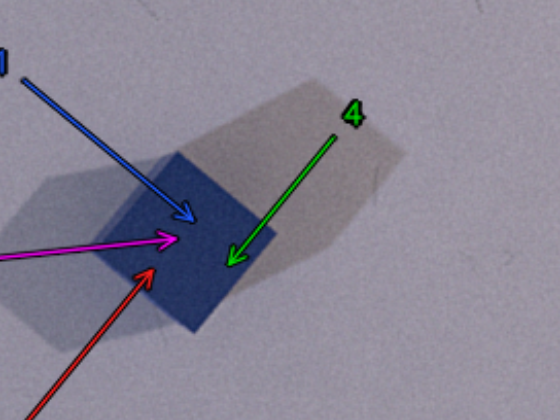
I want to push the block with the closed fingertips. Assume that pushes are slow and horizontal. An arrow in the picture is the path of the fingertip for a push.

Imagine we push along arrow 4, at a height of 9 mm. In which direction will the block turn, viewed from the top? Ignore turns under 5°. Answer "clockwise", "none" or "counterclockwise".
clockwise
